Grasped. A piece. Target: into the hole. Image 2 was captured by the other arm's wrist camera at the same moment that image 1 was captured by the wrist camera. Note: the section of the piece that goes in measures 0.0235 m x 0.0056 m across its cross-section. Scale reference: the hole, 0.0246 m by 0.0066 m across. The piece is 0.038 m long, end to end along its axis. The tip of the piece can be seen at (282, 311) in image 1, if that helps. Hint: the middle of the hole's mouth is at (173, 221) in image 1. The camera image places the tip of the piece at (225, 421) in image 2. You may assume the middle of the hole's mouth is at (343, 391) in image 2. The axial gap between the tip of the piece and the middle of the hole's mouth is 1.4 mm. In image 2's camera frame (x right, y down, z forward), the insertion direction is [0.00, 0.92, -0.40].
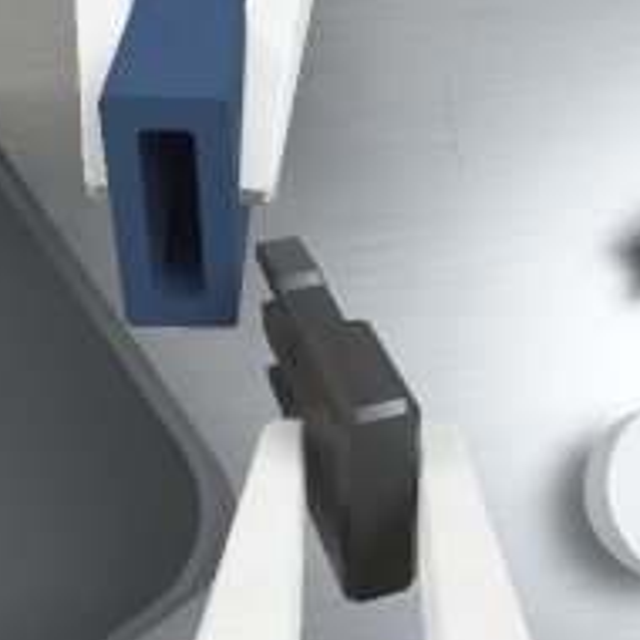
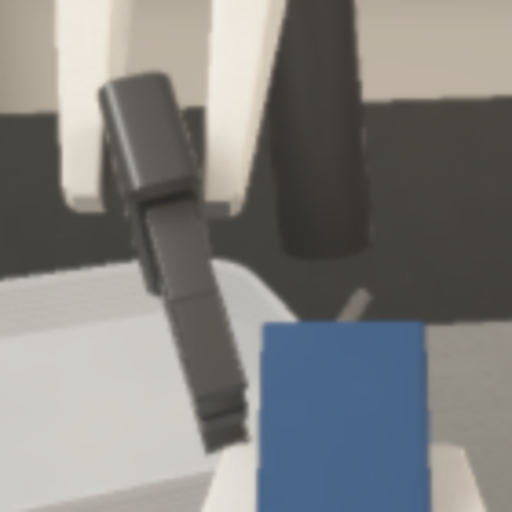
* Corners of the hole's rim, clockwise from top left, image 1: (136, 128), (195, 130), (206, 303), (154, 302)
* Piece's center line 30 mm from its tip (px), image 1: (357, 463)
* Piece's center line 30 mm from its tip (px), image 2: (158, 191)
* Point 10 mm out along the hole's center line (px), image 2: (343, 302)
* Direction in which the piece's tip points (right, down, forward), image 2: [0.30, 0.90, -0.32]
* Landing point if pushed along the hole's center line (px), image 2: (224, 433)
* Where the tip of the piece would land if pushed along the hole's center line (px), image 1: (283, 304)
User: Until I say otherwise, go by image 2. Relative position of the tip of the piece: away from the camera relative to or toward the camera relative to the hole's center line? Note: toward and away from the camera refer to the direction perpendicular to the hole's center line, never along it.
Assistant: Away
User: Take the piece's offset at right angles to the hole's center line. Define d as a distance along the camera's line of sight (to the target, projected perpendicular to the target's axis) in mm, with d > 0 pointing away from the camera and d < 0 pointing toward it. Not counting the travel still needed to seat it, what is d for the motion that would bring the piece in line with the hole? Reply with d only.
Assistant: -12.9
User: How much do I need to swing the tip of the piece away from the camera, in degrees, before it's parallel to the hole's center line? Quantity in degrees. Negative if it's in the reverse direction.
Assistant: -3
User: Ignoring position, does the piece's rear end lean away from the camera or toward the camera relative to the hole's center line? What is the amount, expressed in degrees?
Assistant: Toward, 3 degrees
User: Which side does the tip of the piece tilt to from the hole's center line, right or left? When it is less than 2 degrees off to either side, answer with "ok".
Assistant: Right
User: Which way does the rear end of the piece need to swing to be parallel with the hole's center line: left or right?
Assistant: Right
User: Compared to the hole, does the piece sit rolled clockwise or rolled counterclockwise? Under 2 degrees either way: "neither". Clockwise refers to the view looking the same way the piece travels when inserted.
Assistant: Counterclockwise
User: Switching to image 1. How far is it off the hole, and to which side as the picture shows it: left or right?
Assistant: 14.7 mm to the right
